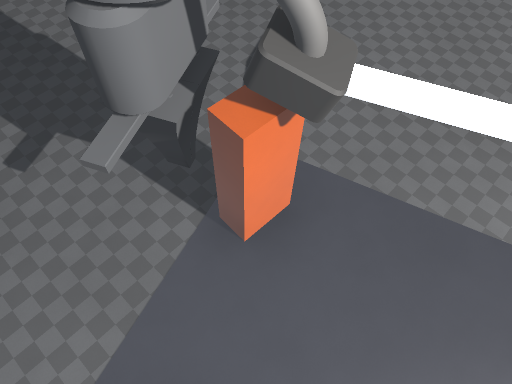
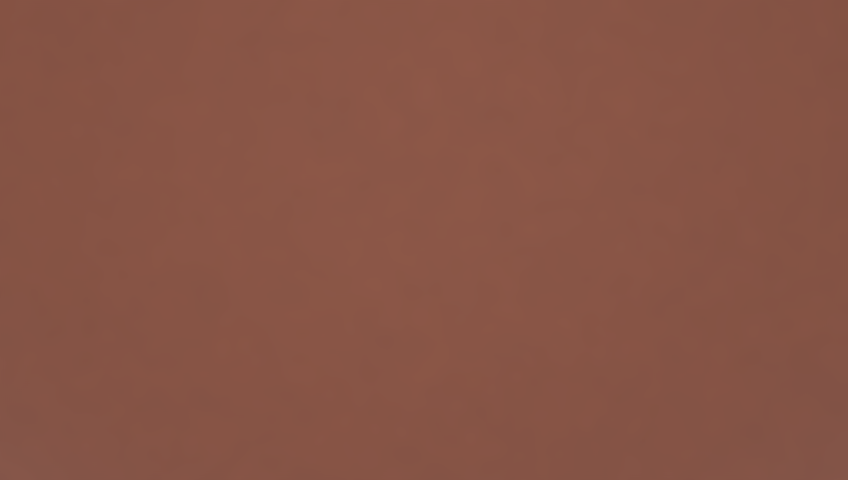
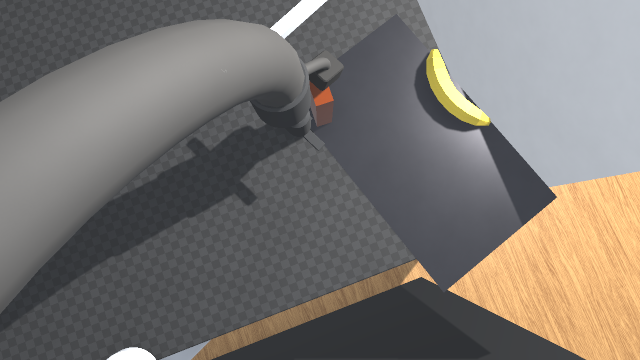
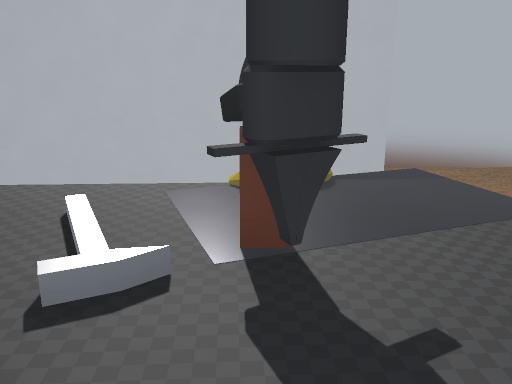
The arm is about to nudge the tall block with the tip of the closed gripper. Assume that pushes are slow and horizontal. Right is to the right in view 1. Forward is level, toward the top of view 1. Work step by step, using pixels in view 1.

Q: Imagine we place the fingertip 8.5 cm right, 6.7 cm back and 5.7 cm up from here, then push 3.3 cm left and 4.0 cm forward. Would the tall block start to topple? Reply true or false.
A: Center of mass: (256, 165)
Path: (326, 200) to (259, 136)
The push is 8.0 cm up, and the edge of the base is 1.3 cm past the center of mass.
Tipping takes table friction over about 0.2, and most tables have more.
Answer: true
